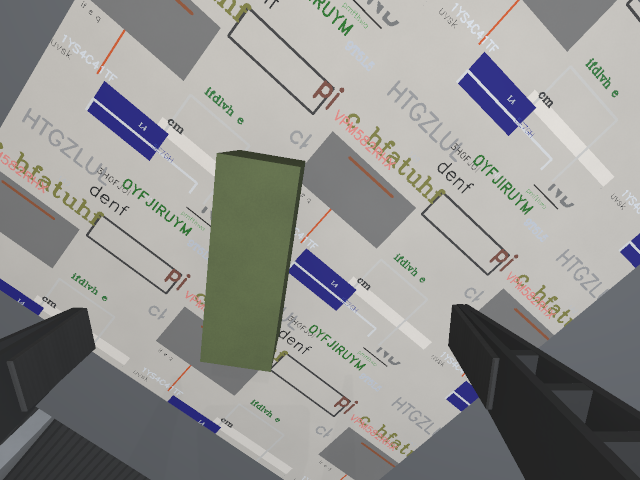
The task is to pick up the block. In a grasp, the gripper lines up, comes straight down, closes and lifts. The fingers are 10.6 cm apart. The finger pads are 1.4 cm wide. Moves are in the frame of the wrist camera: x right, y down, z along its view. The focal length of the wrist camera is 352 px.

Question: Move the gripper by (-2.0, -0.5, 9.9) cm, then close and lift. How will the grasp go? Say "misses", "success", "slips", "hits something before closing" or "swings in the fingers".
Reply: success

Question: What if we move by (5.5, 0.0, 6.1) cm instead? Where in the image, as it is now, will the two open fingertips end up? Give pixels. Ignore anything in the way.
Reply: (292, 295) and (519, 293)

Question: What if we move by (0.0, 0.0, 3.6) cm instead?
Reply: (149, 305) and (416, 303)

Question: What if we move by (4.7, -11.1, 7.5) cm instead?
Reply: (278, 73) and (487, 69)

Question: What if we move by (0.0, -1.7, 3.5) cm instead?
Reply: (148, 264) and (417, 261)

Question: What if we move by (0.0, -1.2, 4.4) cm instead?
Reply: (159, 273) and (410, 270)

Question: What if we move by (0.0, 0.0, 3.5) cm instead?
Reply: (149, 306) and (416, 303)
